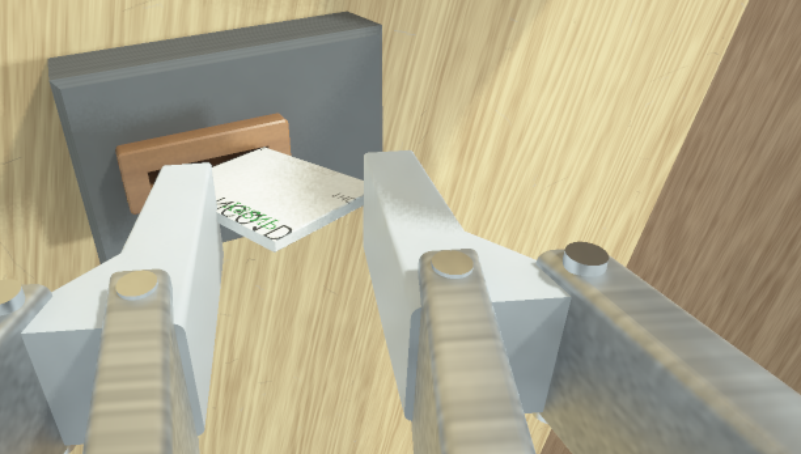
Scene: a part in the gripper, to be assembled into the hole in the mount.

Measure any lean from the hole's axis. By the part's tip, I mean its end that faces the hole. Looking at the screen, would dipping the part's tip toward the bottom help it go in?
No
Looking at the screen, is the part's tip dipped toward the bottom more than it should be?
Yes
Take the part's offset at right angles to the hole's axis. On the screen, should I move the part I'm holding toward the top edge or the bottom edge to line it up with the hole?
bottom
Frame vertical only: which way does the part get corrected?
Toward the bottom
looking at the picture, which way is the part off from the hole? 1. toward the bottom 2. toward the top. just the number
2
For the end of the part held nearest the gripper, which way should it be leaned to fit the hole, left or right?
left
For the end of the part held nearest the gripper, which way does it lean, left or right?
right
